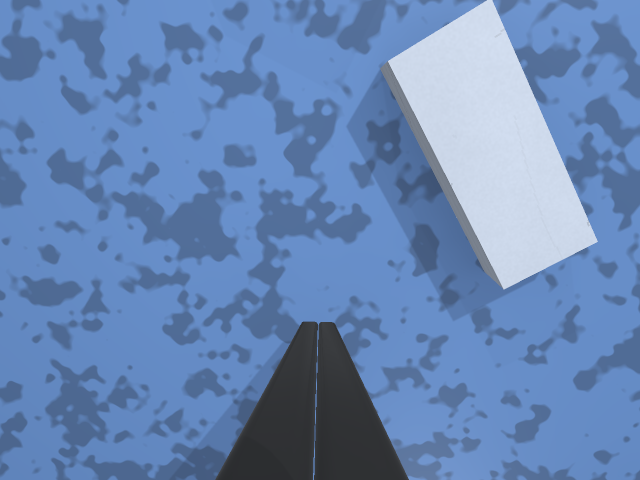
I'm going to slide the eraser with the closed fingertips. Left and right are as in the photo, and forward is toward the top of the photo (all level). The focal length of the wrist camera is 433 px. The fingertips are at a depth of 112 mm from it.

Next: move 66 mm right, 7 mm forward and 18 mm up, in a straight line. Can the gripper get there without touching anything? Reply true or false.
true

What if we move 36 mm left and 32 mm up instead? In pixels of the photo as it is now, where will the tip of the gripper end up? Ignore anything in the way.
[123, 416]
